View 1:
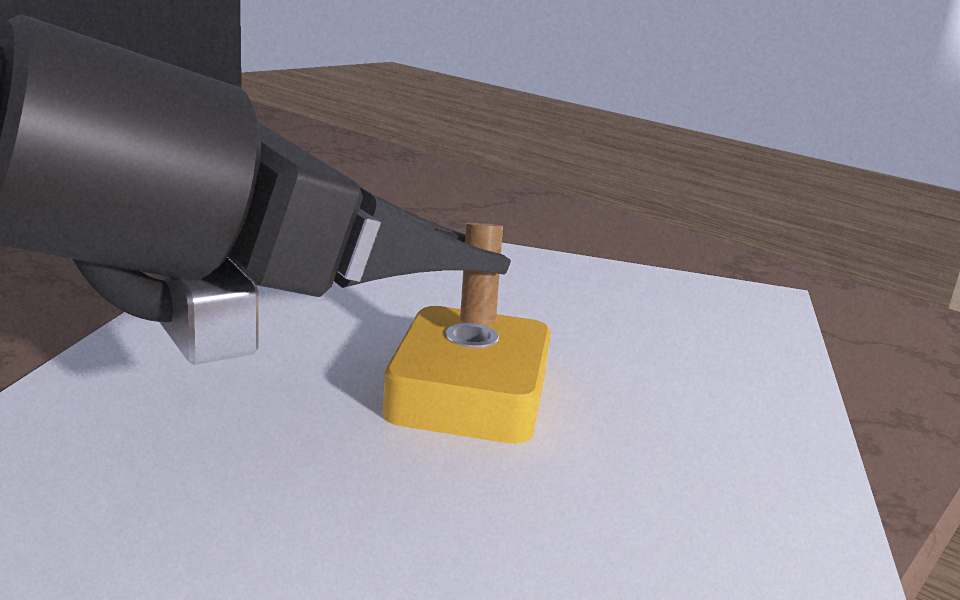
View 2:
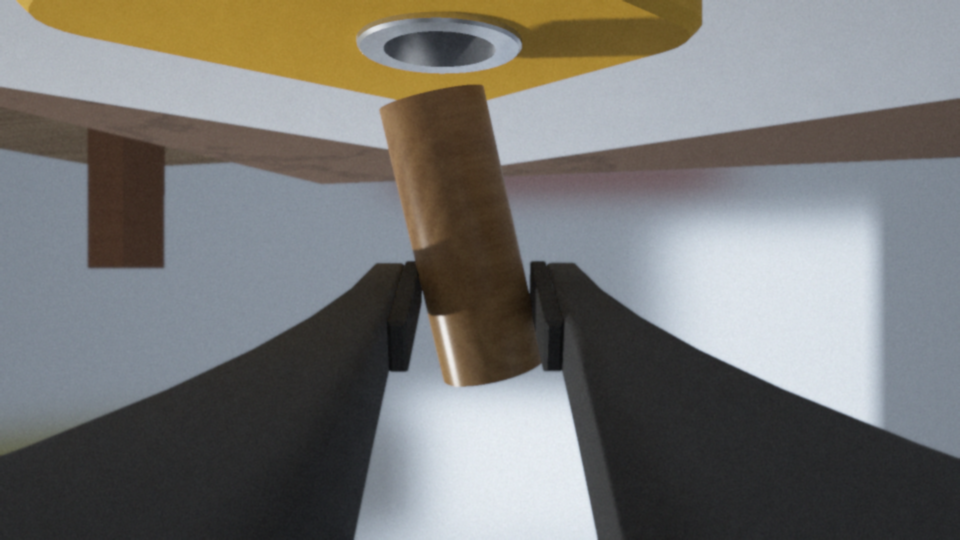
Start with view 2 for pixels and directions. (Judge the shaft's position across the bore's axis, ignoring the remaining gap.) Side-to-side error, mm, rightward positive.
-1 mm
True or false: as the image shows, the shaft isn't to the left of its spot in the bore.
False
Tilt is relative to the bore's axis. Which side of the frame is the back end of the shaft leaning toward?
Right
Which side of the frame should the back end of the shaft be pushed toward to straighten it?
Left
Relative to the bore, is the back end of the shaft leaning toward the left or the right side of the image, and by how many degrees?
Toward the right side, 13 degrees
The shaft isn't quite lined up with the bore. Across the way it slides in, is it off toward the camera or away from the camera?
away
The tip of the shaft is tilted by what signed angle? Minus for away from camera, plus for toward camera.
+6°
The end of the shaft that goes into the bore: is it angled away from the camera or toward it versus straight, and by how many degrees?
Toward the camera, 6°
